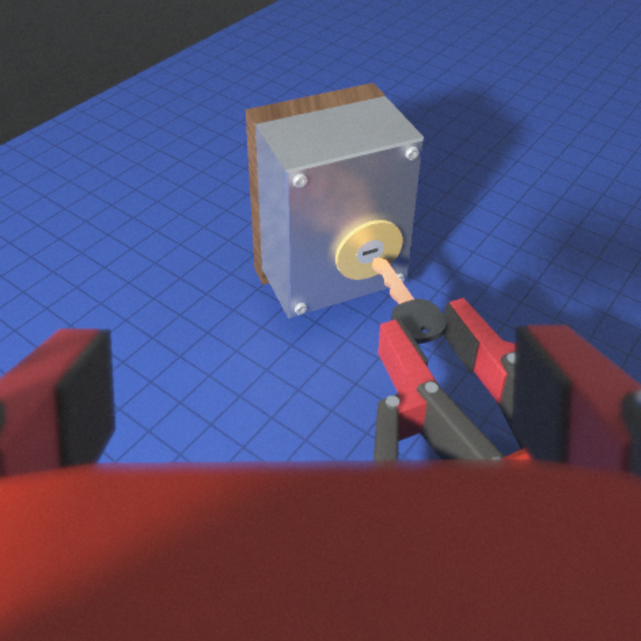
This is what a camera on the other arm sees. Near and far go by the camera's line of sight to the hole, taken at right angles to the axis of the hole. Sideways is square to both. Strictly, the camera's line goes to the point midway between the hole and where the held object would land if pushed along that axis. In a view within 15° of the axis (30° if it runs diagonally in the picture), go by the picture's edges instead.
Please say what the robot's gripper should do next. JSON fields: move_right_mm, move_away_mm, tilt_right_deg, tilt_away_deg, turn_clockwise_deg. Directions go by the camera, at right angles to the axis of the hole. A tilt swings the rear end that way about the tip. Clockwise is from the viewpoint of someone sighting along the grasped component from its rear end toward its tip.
{"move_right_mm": 0.0, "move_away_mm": -0.1, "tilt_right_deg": 0, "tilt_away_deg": 0, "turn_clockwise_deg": 0}
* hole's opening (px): [370, 251]
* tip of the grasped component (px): [375, 259]
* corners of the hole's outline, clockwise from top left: [362, 252], [378, 247], [377, 251], [362, 255]
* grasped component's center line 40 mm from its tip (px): [420, 324]
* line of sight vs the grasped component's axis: 50°
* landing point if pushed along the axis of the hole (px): [370, 251]
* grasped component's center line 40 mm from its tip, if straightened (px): [420, 324]
